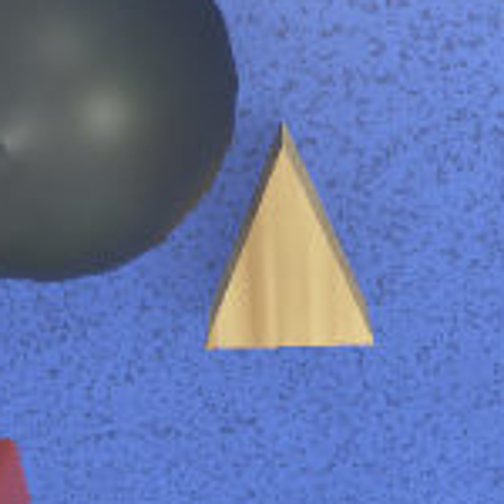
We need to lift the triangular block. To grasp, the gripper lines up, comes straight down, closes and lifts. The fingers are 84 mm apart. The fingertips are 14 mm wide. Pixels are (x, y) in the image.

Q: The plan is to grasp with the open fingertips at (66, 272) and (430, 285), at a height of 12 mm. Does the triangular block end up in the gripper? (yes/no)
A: yes
